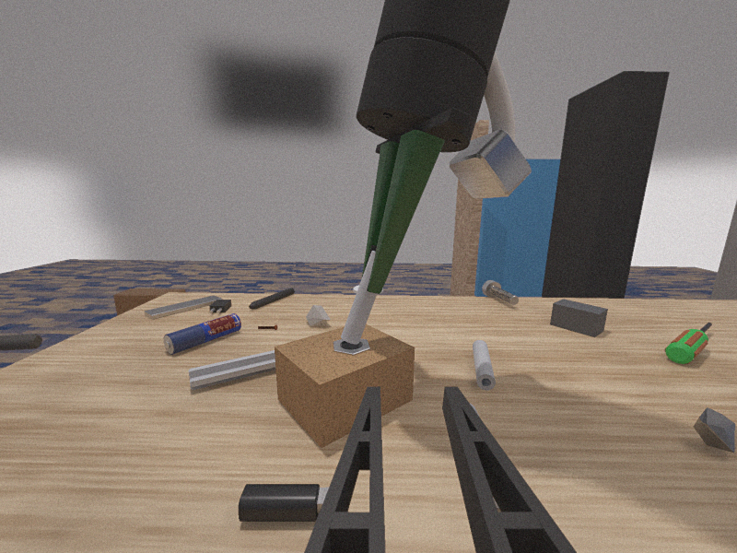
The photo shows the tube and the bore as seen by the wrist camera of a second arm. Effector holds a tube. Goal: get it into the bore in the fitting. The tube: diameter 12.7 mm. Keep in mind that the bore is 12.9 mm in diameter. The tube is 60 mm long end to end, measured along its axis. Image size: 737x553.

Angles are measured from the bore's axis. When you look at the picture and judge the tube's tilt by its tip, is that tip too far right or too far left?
The tip is too far left.
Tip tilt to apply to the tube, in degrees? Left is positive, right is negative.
-20°
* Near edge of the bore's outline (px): (351, 348)
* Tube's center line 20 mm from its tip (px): (360, 311)
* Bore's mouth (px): (351, 344)
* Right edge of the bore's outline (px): (361, 344)
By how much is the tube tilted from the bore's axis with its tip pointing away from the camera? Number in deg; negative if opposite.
-4
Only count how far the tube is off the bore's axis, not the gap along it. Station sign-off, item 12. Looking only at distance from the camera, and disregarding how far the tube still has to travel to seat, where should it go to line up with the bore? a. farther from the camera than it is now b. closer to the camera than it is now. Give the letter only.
b
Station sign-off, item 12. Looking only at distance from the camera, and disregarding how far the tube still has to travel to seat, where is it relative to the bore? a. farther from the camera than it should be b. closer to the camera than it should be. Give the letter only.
a
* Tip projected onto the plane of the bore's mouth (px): (350, 342)
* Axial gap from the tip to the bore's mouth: 2.3 mm
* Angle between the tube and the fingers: 5°
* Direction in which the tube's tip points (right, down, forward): [-0.34, 0.93, 0.15]
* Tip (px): (349, 339)
